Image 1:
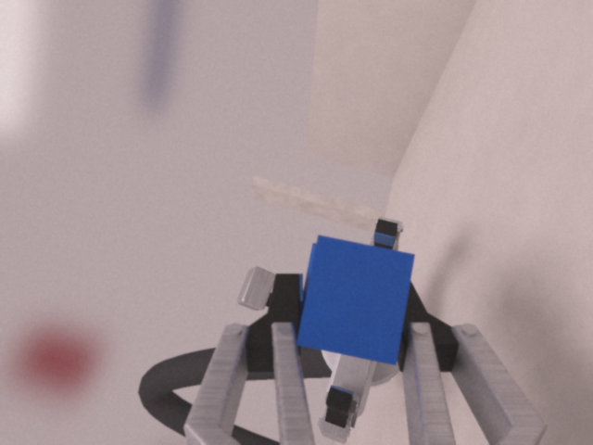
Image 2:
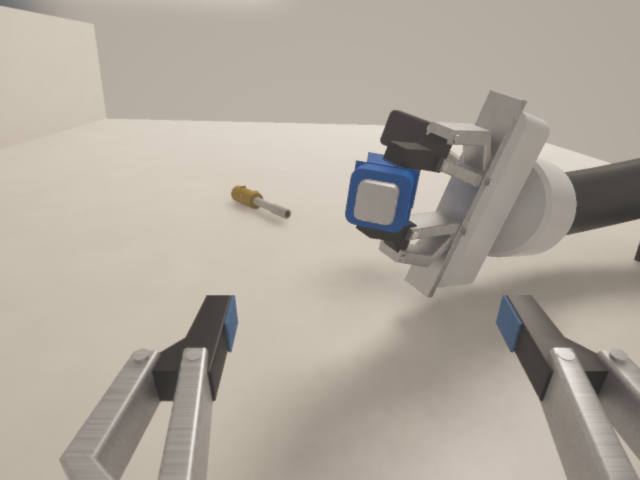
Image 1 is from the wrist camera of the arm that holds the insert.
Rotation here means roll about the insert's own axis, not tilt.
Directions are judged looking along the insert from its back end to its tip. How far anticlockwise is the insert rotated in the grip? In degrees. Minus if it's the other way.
-11

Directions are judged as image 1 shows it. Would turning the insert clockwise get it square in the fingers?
No
